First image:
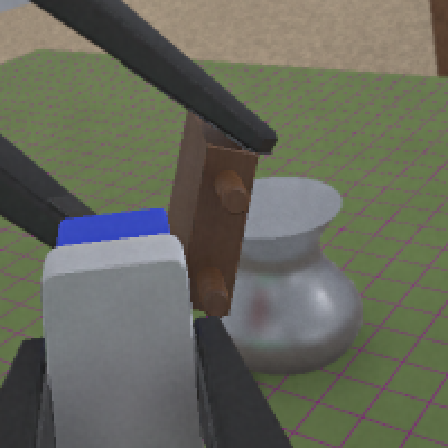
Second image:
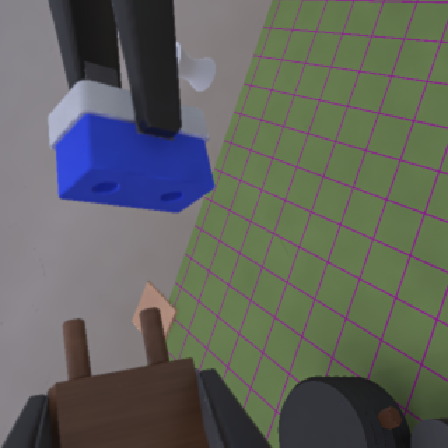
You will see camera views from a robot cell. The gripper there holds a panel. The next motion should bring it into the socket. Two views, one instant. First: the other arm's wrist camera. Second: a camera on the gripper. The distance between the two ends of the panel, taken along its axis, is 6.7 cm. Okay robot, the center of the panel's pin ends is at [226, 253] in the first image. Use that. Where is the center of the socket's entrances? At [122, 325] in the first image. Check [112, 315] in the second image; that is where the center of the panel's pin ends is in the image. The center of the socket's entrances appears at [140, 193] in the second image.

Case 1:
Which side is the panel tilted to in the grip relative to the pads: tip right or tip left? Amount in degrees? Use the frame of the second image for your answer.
left, 4°
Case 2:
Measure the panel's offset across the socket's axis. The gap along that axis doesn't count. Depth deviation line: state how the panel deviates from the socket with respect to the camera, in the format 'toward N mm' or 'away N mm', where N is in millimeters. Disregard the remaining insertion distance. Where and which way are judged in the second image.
away 18.7 mm
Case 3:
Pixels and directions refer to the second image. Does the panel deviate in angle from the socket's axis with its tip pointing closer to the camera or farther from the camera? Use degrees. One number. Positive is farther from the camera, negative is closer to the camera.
-2
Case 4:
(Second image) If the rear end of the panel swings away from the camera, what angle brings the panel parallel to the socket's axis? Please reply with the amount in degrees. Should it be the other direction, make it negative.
-2
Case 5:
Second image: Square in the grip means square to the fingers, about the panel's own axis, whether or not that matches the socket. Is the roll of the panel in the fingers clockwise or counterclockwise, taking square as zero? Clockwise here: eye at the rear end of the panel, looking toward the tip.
clockwise
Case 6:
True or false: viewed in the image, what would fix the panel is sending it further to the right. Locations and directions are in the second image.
True
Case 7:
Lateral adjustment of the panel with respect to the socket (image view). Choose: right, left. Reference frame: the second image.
Right
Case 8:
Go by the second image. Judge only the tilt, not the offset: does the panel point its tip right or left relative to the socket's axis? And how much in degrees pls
left, 3°
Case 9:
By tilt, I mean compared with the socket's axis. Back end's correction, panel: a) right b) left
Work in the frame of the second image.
b
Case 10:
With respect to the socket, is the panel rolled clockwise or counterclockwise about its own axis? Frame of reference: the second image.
counterclockwise
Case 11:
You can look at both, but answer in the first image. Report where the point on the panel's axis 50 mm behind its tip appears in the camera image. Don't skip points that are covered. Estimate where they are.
[203, 187]
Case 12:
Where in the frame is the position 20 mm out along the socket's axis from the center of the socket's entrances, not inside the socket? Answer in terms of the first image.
[121, 276]
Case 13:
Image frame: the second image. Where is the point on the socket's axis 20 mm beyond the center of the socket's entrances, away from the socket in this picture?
[150, 264]
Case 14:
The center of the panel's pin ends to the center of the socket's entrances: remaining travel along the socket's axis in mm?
26.6 mm
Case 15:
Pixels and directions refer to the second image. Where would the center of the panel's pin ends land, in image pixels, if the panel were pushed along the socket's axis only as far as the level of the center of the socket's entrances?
[102, 224]
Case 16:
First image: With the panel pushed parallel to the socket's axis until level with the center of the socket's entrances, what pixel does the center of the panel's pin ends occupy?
[246, 314]
